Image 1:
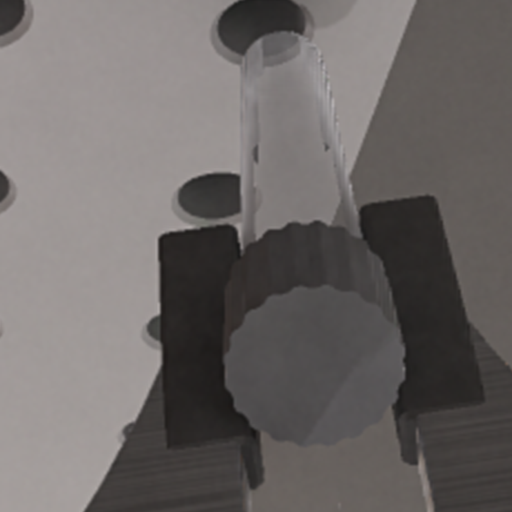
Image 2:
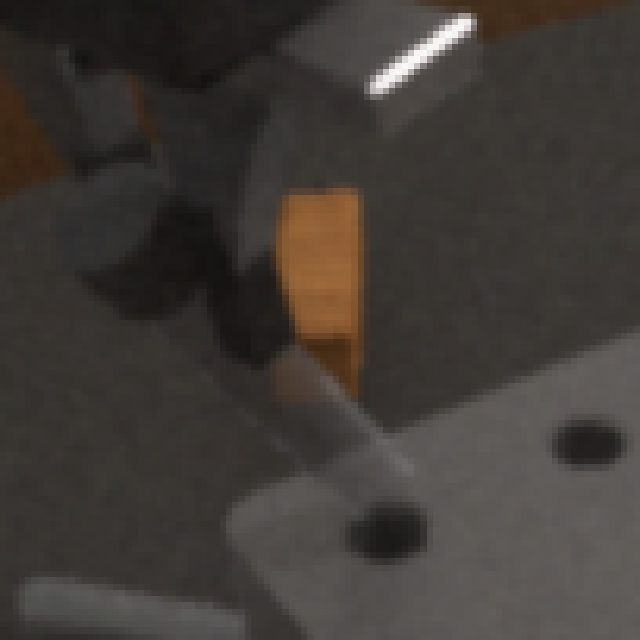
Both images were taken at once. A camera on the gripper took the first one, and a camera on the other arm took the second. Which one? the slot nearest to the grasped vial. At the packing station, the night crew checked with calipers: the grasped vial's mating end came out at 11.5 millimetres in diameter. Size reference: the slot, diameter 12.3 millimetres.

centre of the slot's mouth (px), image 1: x=262, y=31
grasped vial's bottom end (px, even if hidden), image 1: x=283, y=70
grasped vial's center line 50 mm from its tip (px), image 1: x=299, y=218
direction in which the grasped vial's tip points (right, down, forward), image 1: [-0.06, -0.31, 0.95]
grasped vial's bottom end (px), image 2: x=381, y=489
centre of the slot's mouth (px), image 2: x=387, y=530
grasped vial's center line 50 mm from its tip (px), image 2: x=226, y=336
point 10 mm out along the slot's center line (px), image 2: x=382, y=481
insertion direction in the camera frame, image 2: [-0.01, 0.73, 0.68]
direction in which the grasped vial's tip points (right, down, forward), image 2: [0.29, 0.35, 0.89]
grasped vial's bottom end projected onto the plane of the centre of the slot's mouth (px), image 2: x=384, y=520
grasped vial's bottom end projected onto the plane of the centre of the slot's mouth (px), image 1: x=278, y=37

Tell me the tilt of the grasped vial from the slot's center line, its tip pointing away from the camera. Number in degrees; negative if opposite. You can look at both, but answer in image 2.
22.7

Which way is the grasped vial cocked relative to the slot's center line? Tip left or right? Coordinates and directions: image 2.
right

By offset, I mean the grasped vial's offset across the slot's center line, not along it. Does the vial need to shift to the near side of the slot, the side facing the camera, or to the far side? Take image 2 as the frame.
near

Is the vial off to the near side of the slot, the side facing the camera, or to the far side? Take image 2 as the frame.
far

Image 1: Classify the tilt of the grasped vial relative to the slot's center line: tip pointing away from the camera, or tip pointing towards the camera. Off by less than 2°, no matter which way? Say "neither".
away

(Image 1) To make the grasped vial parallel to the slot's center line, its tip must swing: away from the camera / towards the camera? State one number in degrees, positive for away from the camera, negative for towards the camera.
-30.4
